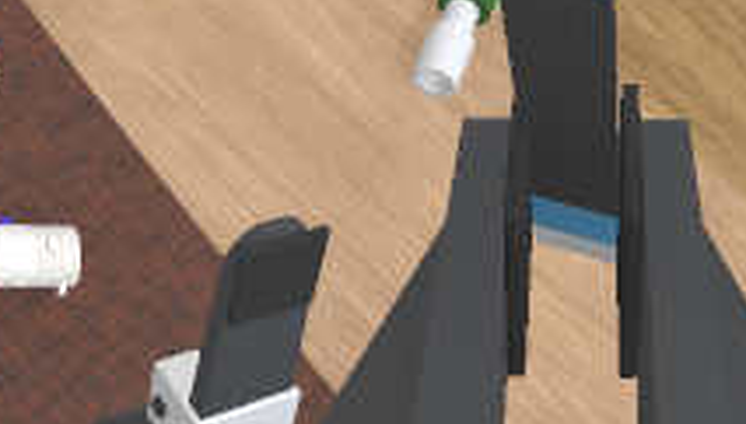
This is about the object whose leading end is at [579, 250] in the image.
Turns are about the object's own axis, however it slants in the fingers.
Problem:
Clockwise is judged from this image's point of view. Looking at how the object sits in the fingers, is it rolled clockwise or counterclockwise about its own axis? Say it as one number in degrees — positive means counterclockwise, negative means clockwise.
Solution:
-17
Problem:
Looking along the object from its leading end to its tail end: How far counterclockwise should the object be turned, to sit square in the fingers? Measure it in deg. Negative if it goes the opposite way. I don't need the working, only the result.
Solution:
-17
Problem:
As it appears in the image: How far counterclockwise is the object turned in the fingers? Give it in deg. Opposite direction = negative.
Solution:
-17
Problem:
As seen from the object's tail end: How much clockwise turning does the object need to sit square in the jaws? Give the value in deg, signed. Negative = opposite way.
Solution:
-17
